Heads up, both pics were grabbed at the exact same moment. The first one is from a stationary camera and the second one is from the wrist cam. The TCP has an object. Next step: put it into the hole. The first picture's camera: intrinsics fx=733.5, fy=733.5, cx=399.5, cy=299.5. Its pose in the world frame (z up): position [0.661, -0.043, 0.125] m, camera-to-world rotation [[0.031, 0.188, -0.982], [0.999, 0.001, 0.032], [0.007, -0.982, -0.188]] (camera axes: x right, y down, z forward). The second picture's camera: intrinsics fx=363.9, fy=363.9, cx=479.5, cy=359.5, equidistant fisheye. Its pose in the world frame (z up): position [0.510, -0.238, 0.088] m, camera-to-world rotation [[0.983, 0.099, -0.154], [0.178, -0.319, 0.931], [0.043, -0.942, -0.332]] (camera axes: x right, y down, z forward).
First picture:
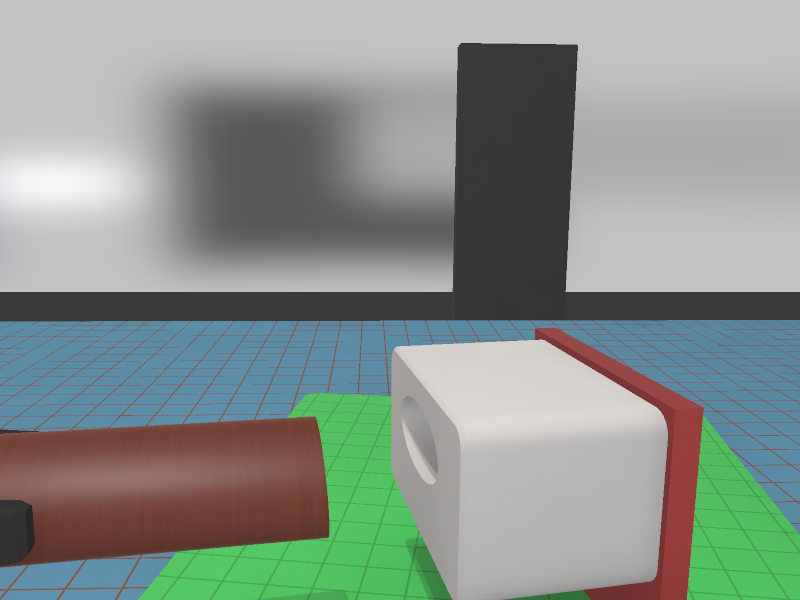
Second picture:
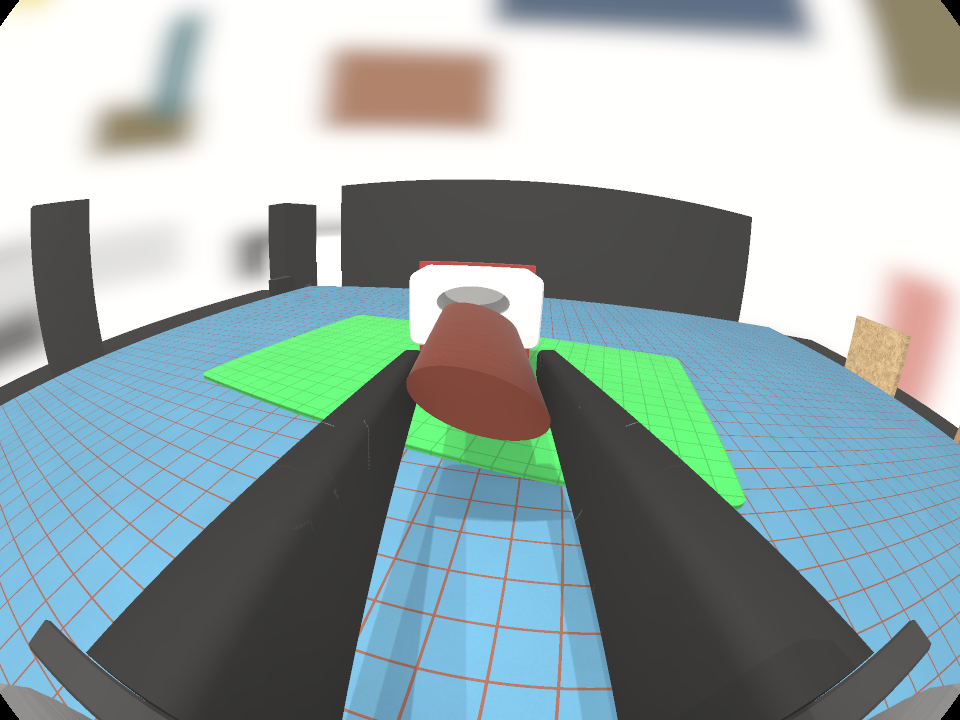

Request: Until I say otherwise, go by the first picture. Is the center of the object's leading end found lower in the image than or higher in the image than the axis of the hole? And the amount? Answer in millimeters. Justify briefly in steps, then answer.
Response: Tip at (320, 472), hole at (417, 437)
Gap along the axis ≈ 27.2 mm
Pushed straight in, it lands at (421, 464)
Its miss has a component of 26.9 px down in the image
Scale that way ≈ 3.75 px/mm
Offset = 26.9 / 3.75 = 7.2 mm
=> lower, 7.2 mm

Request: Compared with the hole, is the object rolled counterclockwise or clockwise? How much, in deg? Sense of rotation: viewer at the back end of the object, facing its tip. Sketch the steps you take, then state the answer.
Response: Across its tip, its midline runs from (319, 498) to (321, 445)
Matched to the hole, that would run from (321, 504) to (320, 439)
So it's rolled about 18° clockwise
=> clockwise, 18°

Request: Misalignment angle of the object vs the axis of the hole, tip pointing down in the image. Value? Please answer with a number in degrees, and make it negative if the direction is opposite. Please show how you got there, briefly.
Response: Tip at (320, 472)
50 mm back along its center line: (119, 487)
If it were straight, that would be at (119, 488)
The difference has a component of 1.8 px up in the image
At about 4.13 px/mm, that's 1.8 / 4.13 = 0.4 mm
Its back end leans asin(0.4 / 50) = 0° that way
=> 0

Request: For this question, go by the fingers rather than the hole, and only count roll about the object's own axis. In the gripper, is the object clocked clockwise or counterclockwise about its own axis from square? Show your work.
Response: Across its tip, its midline runs from (319, 498) to (321, 445)
Square in the fingers, that would run from (321, 505) to (320, 439)
So it's rolled about 21° clockwise
=> clockwise
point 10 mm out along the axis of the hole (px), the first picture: (382, 440)
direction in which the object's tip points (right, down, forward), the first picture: [0.98, -0.02, 0.20]
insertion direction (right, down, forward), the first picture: [0.98, -0.03, 0.21]
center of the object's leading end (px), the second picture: (480, 324)
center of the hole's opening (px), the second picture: (473, 302)
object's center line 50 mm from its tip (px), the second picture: (480, 354)
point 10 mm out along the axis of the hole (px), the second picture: (472, 306)
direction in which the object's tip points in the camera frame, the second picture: [0.00, -0.32, 0.95]
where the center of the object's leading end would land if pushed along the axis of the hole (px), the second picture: (480, 313)

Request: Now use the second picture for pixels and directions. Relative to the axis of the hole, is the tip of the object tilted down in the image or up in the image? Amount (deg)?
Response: 0°

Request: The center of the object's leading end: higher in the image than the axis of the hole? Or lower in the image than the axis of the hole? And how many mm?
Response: lower, 6.1 mm

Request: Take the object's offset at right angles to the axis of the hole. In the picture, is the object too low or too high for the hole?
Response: It's too low in the picture.
